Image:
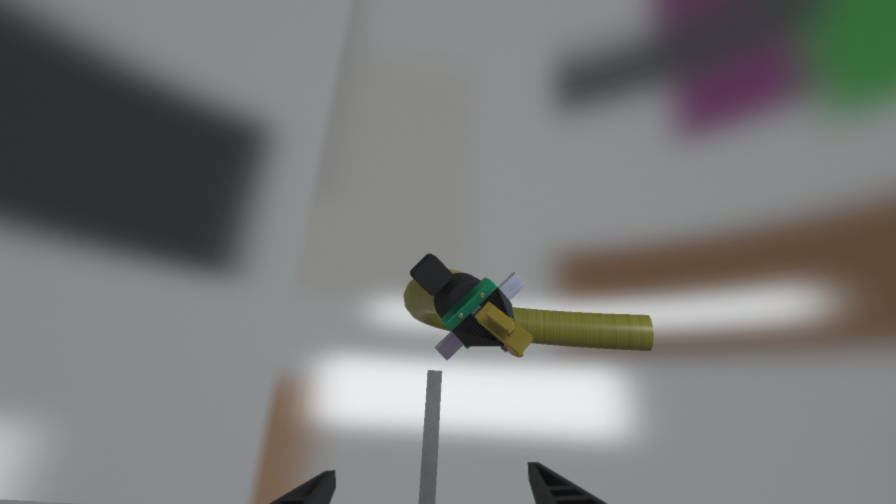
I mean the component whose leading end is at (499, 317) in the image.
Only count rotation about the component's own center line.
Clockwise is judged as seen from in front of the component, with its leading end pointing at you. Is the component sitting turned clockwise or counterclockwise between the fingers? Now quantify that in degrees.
Counterclockwise, 6 deg
